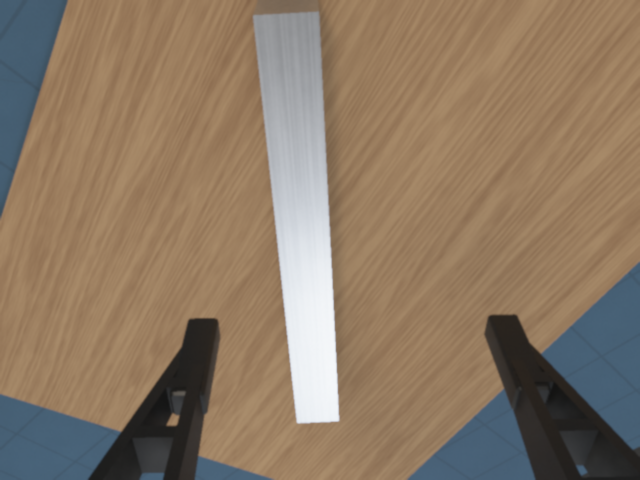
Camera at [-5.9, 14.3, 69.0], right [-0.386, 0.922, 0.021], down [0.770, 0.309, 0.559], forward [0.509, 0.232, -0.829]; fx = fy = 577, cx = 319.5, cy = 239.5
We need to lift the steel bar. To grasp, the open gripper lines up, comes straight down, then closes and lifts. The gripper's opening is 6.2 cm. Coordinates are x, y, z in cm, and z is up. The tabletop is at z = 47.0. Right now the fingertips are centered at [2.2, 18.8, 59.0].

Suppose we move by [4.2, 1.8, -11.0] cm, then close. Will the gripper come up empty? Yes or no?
No
